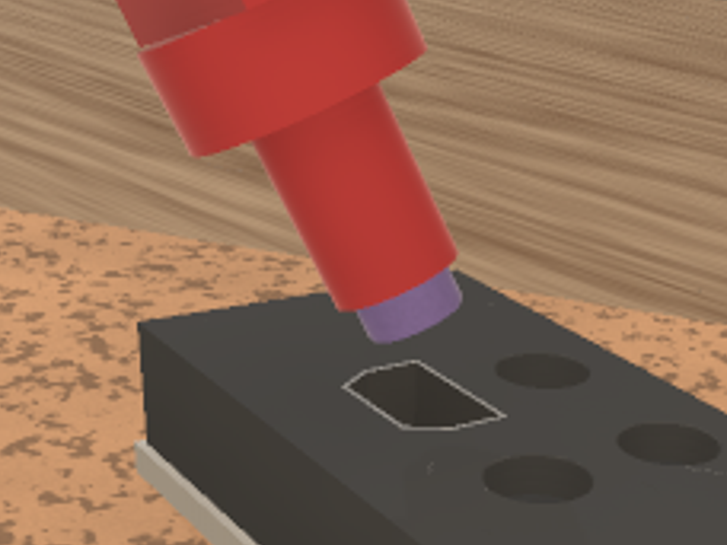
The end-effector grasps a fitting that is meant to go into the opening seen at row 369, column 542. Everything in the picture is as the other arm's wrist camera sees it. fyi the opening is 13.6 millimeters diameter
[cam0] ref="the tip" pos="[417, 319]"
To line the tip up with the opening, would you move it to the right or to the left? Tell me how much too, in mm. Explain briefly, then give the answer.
Tip at [417, 319], opening at [542, 369]
Gap along the axis ≈ 13.6 mm
Pushed straight in, it lands at [416, 417]
Its miss has a component of 124.4 px to the left
Scale that way ≈ 7.31 px/mm
Offset = 124.4 / 7.31 = 17.0 mm
=> 17.0 mm right
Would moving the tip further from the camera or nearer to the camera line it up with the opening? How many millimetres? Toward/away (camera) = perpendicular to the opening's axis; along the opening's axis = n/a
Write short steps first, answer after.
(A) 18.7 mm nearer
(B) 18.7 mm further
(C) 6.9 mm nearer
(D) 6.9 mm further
Tip at [417, 319], opening at [542, 369]
Gap along the axis ≈ 13.6 mm
Pushed straight in, it lands at [416, 417]
Its miss has a component of 53.0 px nearer to the camera
Scale that way ≈ 2.84 px/mm
Offset = 53.0 / 2.84 = 18.7 mm
=> B
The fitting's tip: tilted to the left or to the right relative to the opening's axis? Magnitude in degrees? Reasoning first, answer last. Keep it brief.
Tip at [417, 319]
30 mm back along its center line: [307, 96]
If it were straight, that would be at [420, 78]
The difference has a component of 113.9 px to the left
At about 8.58 px/mm, that's 113.9 / 8.58 = 13.3 mm
Its rear end leans asin(13.3 / 30) = 26° that way, so its tip points to the right
=> 26° right
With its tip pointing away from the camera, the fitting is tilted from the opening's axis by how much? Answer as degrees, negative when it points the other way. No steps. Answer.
-3
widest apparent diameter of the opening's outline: 94 px
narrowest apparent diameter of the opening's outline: 35 px
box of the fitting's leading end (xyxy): [373, 296, 461, 343]
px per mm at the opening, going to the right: 7.0
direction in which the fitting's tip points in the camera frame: [0.37, 0.83, 0.42]
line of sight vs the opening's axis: 68°
